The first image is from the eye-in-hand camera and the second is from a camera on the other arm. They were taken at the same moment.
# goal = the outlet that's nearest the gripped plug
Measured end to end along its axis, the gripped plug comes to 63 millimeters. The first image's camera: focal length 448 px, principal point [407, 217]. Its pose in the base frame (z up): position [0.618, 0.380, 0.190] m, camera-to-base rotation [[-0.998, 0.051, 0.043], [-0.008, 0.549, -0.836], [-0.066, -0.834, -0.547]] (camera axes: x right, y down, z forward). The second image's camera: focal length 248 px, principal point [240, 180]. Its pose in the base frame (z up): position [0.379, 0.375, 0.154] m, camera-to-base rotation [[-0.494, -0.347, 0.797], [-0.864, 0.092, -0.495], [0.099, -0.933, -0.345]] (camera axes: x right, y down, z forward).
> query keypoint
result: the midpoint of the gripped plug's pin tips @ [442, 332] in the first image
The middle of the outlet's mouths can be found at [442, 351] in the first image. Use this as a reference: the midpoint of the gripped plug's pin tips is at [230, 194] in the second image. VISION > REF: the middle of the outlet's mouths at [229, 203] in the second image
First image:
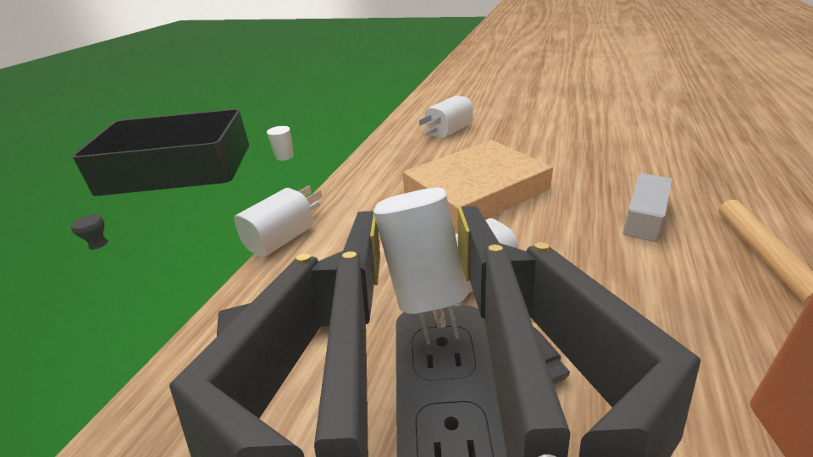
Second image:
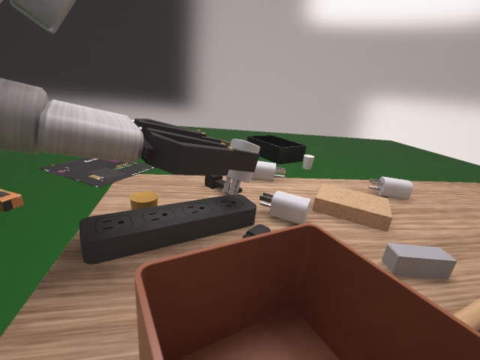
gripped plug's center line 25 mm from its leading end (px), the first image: [429, 282]
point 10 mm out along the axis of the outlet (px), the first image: [442, 336]
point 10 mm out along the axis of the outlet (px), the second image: [230, 195]
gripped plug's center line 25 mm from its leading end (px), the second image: [236, 174]
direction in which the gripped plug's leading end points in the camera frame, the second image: [-0.28, 0.96, 0.02]
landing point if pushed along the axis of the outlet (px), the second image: [230, 203]
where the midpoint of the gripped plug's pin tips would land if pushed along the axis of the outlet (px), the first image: [442, 350]

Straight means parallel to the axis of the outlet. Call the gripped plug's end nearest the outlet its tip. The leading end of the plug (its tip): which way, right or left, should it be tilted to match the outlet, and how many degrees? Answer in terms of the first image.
Left, 11°

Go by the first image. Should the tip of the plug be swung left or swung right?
It should be swung left.

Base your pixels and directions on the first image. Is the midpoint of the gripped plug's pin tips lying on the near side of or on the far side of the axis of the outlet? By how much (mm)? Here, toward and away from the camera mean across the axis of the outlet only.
0.9 mm to the far side

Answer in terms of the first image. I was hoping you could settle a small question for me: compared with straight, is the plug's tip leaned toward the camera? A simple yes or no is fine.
Yes

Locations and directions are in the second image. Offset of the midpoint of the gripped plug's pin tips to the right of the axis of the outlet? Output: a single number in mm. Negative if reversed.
+0.7

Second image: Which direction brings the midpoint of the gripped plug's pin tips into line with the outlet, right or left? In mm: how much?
0.7 mm left

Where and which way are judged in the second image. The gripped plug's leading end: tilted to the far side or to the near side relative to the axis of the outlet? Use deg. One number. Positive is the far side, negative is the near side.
-19

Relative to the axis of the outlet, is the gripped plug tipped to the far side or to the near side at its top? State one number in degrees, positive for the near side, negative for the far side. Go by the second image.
-19
